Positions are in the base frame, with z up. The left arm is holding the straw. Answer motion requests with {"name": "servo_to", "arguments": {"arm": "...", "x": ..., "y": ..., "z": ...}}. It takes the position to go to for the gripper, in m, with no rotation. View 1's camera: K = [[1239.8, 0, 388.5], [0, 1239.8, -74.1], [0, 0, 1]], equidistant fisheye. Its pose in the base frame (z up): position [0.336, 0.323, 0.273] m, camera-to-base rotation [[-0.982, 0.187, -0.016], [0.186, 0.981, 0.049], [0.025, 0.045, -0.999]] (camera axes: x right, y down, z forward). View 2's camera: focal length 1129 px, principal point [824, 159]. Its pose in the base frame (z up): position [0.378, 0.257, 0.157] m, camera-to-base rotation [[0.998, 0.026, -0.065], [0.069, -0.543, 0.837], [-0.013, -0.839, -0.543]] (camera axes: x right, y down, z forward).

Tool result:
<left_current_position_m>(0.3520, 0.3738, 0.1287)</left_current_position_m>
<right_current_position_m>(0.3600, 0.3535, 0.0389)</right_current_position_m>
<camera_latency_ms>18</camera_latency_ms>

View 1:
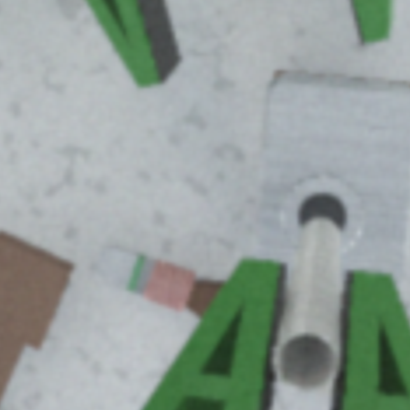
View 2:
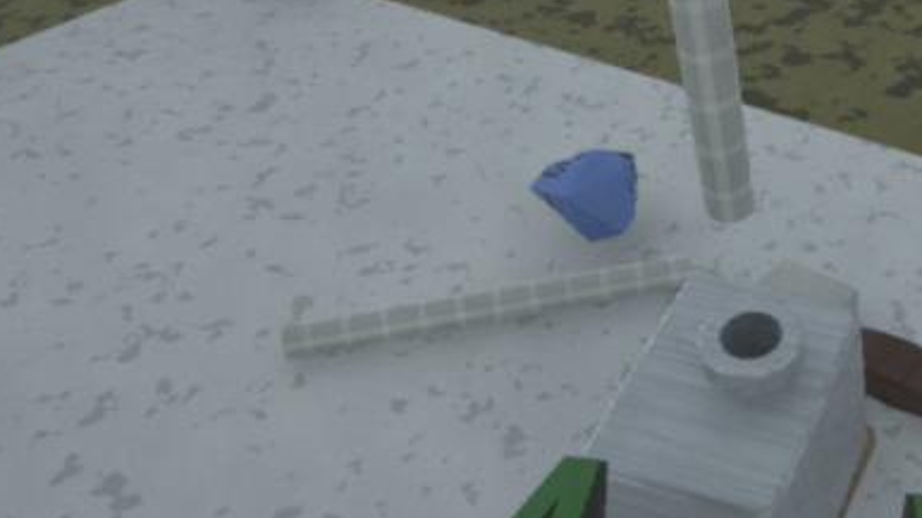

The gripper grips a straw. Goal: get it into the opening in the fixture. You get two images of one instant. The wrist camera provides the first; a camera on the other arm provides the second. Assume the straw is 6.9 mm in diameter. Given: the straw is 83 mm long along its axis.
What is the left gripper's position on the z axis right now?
0.1287
